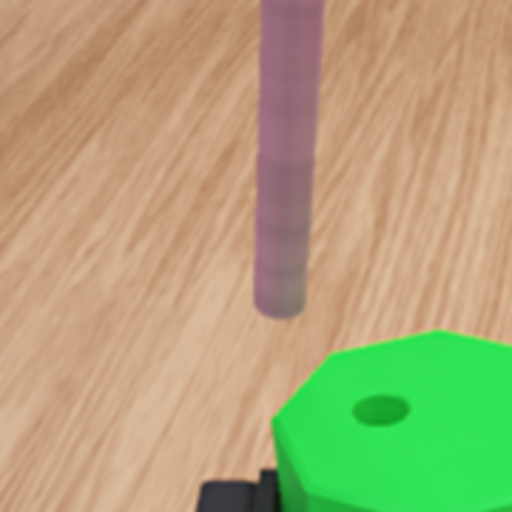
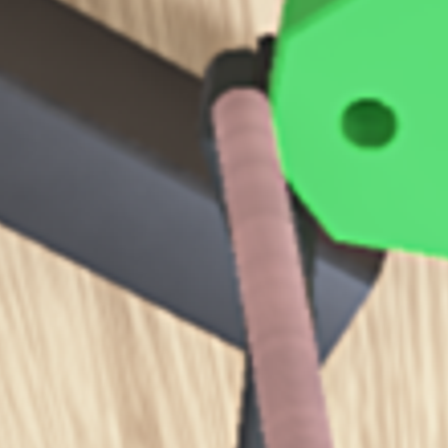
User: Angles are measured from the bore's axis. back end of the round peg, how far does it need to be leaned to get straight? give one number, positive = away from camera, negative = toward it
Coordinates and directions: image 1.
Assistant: +10°
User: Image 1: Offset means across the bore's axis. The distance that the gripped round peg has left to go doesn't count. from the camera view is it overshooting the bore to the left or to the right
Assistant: to the left
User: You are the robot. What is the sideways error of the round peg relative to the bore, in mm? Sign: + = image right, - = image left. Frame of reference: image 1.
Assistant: -8 mm
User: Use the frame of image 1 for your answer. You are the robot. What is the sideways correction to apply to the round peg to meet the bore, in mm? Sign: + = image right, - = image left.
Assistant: +8 mm
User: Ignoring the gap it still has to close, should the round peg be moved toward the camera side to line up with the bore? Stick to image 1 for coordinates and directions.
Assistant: Yes
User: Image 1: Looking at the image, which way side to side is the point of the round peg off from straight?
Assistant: Left
